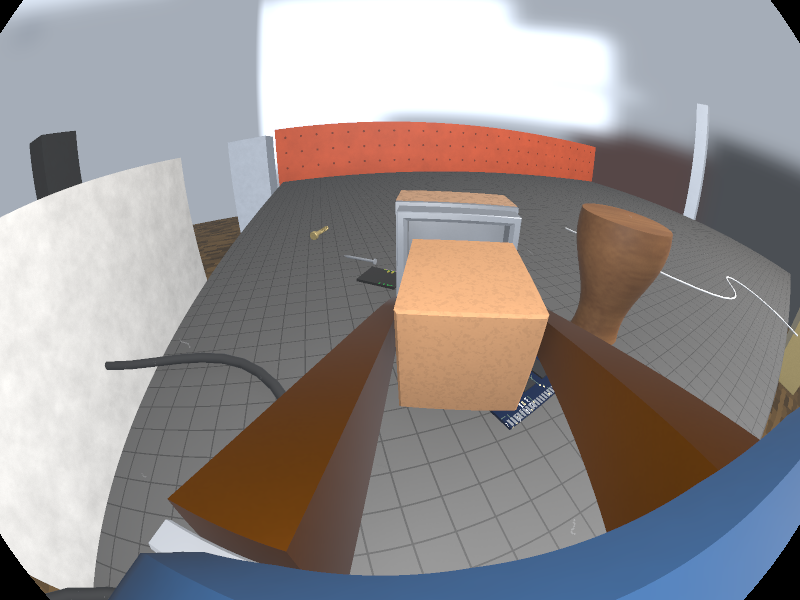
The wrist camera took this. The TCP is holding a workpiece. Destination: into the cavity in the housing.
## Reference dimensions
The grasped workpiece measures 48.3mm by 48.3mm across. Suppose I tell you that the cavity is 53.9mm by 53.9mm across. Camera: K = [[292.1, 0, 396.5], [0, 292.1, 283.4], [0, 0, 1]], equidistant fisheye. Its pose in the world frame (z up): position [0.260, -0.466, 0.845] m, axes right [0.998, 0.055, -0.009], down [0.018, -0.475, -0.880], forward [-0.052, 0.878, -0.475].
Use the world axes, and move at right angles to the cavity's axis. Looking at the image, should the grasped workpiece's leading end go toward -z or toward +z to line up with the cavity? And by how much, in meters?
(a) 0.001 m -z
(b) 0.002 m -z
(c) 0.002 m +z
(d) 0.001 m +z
c
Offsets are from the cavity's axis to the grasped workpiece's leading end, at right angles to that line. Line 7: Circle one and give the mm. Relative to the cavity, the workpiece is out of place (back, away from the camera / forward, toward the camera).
Back, away from the camera, 2 mm
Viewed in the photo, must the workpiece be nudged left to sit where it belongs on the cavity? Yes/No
Yes
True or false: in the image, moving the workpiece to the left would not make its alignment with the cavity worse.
True
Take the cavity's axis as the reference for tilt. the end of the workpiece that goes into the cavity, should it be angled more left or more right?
left
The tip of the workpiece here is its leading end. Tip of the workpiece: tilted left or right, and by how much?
Right by 2.7°
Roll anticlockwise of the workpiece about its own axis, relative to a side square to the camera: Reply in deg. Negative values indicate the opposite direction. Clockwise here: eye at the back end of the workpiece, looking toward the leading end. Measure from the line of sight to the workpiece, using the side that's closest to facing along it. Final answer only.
-8.1
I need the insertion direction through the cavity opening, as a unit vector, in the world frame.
[0.05, 1.00, 0.00]
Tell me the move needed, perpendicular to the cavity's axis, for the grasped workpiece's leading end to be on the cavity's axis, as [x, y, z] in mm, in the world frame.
[-1.4, 0.1, 1.7]
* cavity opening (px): [456, 271]
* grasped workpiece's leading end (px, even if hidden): [460, 283]
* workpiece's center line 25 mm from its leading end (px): [462, 312]
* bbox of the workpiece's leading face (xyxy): [414, 240, 510, 321]
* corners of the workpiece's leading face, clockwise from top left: [414, 240], [510, 243], [497, 321], [415, 318]
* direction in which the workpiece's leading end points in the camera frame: [0.15, -0.50, 0.86]
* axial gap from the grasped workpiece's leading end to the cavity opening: 0.011 m
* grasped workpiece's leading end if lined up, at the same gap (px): [457, 280]
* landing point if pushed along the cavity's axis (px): [458, 274]
